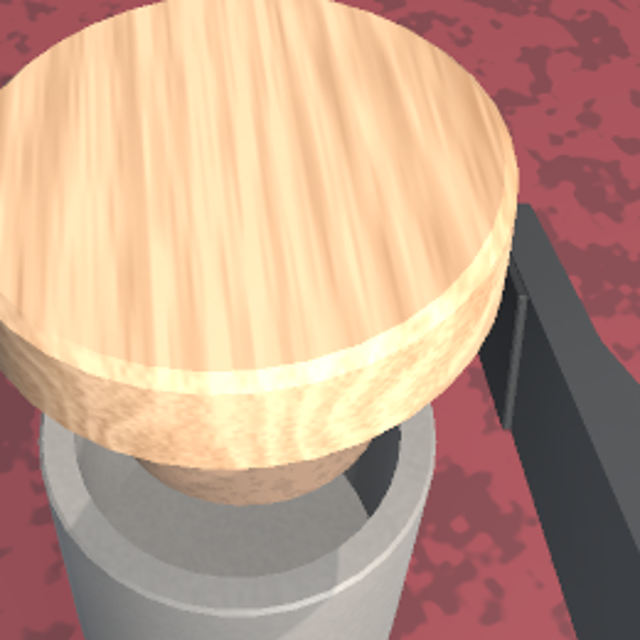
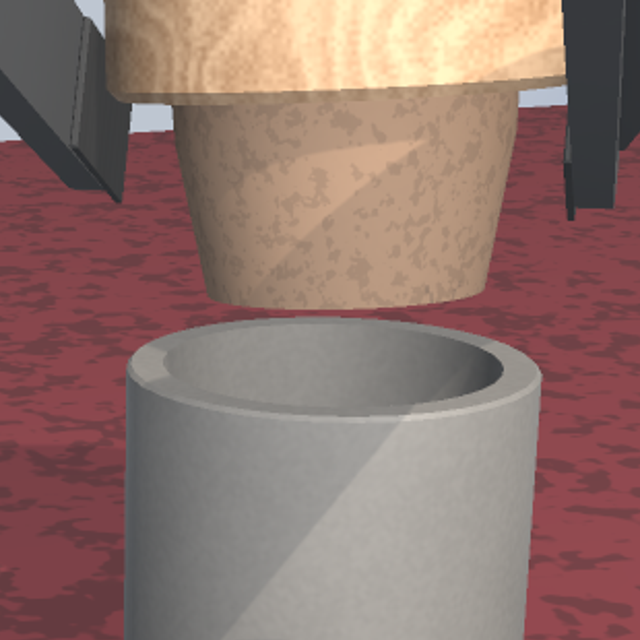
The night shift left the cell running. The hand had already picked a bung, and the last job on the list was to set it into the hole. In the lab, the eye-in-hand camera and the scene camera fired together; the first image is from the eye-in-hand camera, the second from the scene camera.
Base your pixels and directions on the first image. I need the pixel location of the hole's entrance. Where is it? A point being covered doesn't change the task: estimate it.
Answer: (237, 423)
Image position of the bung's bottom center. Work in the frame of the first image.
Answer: (248, 386)
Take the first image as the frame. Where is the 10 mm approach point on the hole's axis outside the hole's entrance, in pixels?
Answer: (237, 364)
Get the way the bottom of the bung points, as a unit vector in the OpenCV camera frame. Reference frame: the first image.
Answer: [0.06, 0.67, 0.74]
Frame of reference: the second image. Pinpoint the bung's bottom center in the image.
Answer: (344, 291)
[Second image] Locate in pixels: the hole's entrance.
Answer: (331, 362)
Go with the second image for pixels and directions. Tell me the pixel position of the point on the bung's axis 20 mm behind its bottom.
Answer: (343, 58)
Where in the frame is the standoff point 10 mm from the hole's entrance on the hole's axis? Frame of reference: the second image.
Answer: (335, 251)
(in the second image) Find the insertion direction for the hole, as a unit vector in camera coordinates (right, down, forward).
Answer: [0.02, 0.94, 0.33]
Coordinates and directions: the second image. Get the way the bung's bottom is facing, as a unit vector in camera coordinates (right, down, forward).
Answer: [0.05, 0.97, 0.23]
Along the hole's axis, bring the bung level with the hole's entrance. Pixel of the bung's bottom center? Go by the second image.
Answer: (341, 363)
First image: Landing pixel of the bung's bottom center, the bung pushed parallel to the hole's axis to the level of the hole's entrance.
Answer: (247, 424)
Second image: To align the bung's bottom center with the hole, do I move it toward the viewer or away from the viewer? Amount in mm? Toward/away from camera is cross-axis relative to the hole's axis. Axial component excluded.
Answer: Away, 0.2 mm
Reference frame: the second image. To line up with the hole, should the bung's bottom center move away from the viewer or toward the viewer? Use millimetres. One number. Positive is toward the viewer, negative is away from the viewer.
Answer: -0.2
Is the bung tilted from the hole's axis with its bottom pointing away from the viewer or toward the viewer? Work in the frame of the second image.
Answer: Toward
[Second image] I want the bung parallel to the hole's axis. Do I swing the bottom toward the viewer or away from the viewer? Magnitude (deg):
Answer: Away, 5°
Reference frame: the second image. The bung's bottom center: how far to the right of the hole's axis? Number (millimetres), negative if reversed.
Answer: 0.9
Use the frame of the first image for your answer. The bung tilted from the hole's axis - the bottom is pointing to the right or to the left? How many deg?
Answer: Right, 3°
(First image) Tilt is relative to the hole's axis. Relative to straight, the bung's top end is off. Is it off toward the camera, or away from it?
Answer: away
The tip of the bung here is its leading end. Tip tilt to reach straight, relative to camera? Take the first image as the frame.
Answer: 5° away from the camera.
